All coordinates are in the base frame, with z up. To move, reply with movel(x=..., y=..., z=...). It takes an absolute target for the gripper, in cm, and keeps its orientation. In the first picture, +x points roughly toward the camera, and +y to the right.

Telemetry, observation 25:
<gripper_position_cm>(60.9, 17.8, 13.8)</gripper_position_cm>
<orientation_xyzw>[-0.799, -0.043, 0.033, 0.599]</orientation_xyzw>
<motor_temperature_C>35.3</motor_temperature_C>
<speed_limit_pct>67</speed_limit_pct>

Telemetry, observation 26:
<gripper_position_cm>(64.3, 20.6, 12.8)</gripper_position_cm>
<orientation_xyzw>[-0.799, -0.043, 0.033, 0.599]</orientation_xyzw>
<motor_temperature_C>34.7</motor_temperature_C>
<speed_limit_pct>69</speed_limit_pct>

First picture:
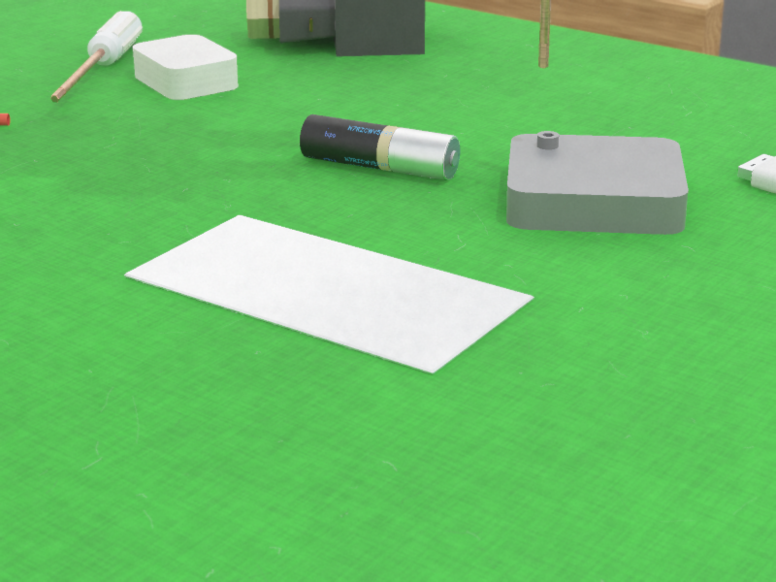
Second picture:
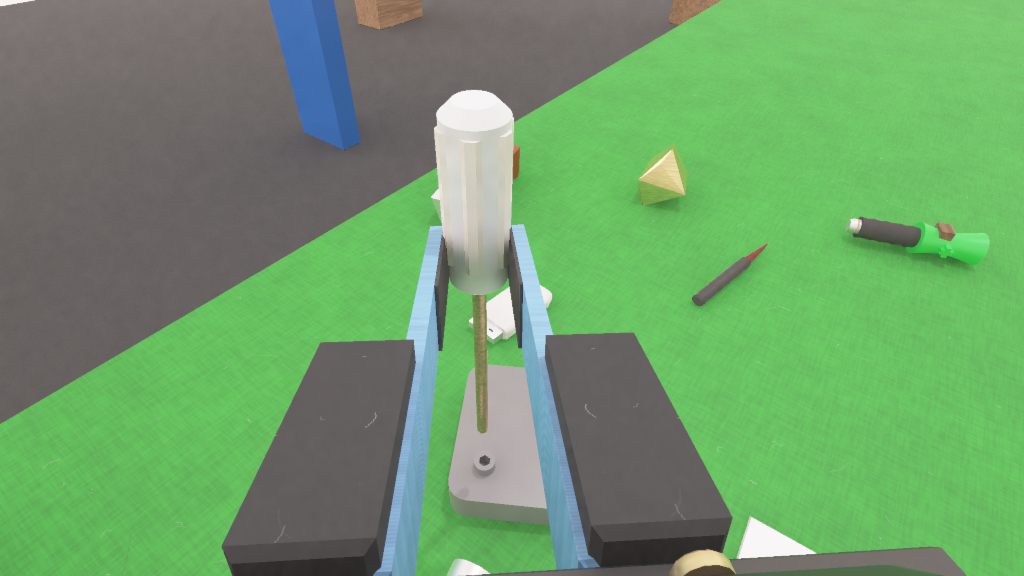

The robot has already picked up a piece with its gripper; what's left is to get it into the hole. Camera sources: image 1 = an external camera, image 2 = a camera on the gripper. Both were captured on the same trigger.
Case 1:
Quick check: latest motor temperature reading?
34.7 C
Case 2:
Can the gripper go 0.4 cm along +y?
movel(x=64.3, y=21.0, z=12.8)
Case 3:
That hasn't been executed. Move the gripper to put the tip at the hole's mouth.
movel(x=64.3, y=20.9, z=10.0)
